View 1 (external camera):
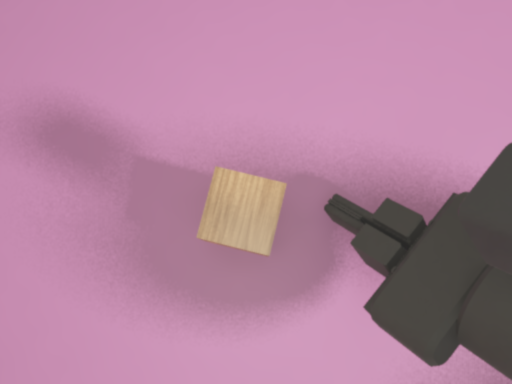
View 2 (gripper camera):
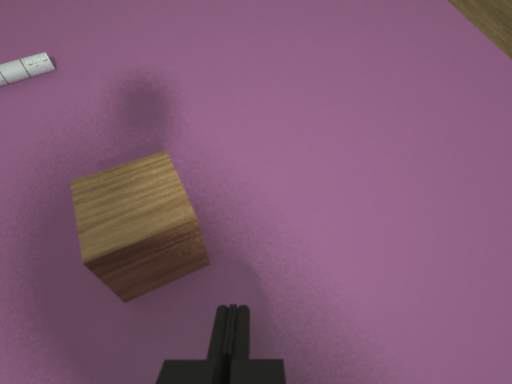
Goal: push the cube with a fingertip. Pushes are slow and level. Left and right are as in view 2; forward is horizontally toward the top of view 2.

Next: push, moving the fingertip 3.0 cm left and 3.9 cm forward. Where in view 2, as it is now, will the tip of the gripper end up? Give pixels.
[179, 244]

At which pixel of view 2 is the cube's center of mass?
[145, 226]

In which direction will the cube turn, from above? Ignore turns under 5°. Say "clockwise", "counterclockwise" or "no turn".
counterclockwise

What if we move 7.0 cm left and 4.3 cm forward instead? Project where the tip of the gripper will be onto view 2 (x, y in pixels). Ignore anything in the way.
[104, 237]
